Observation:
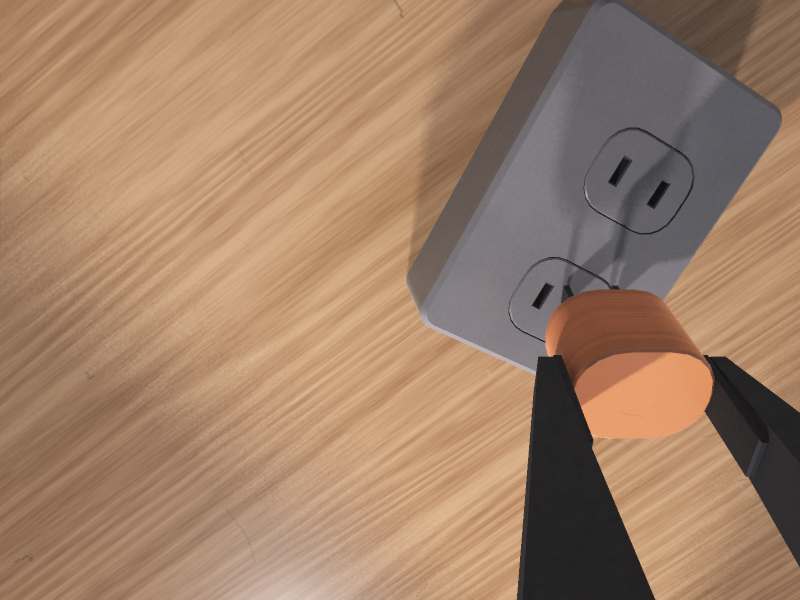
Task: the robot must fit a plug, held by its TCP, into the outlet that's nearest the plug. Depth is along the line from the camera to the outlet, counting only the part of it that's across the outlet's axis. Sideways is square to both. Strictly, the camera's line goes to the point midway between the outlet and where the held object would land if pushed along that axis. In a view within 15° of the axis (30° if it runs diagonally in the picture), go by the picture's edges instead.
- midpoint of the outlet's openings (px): (562, 305)
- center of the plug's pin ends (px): (588, 295)
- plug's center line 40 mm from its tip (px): (636, 388)
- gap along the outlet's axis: 1.5 mm
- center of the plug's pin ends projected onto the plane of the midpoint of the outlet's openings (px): (586, 293)

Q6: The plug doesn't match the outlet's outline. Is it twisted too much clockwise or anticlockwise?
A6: anticlockwise

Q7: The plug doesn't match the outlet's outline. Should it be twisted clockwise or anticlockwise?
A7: clockwise

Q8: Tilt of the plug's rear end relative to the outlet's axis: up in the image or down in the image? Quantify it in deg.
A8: down, 12°

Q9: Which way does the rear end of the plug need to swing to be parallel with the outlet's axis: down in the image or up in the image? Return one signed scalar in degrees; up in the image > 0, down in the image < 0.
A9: 12

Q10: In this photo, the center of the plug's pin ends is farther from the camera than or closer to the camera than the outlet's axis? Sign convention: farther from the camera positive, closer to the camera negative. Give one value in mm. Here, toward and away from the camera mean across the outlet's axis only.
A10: 2.6

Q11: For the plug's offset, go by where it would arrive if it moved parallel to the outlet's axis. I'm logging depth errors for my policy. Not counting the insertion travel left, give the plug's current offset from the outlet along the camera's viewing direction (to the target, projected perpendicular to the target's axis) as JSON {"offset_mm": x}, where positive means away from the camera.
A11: {"offset_mm": 2.6}
